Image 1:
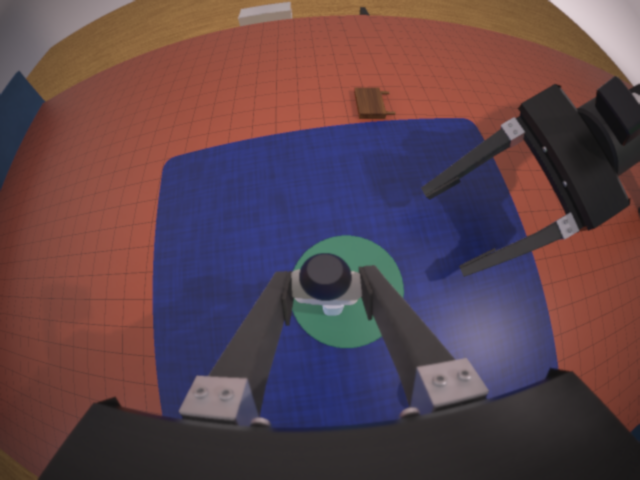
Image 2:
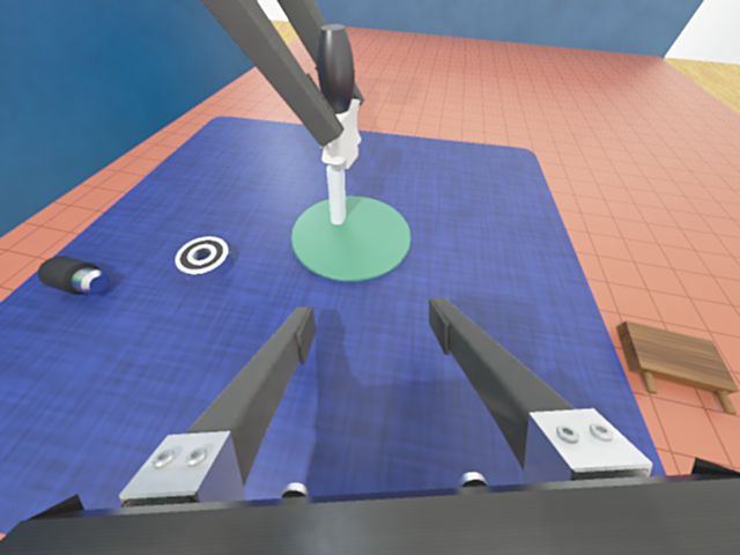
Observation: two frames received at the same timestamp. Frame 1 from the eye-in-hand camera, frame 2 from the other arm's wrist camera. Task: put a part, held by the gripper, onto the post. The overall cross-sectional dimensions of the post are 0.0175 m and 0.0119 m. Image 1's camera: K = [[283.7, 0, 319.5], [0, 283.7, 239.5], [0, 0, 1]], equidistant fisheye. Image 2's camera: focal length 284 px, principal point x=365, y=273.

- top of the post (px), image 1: x=333, y=300
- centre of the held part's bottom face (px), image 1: x=326, y=293
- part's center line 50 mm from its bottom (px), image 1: x=325, y=281
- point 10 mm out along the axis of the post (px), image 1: x=333, y=298
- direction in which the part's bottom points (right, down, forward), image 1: [0.03, 0.31, 0.95]
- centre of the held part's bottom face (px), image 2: x=343, y=160
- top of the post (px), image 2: x=335, y=166
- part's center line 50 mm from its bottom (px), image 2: x=337, y=89
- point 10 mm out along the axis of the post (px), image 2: x=334, y=154
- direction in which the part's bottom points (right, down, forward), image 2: [0.01, 0.63, 0.78]
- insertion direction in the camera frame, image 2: [-0.03, 0.62, 0.78]
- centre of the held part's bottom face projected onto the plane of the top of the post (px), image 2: x=343, y=164
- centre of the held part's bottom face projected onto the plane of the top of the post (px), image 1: x=326, y=294
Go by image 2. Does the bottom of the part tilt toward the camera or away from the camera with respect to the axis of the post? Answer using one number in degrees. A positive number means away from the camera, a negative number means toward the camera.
-1
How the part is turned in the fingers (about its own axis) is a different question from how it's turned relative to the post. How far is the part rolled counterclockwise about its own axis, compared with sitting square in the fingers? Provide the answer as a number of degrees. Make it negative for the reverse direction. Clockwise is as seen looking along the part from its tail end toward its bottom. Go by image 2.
-6
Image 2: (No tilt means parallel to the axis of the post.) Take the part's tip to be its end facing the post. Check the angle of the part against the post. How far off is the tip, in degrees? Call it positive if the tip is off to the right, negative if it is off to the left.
+2°
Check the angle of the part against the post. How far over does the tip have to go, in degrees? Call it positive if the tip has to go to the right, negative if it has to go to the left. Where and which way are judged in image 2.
-2°
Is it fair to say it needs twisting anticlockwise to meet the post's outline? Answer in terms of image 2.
Yes
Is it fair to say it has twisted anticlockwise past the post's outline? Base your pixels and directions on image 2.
No
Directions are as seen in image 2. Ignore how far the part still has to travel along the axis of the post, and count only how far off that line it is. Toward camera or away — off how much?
3 mm away from the camera.
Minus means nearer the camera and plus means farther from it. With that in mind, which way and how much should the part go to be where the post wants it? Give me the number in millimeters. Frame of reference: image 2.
-3 mm
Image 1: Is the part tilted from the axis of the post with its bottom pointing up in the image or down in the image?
up
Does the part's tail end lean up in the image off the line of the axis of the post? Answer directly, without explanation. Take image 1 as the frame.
no
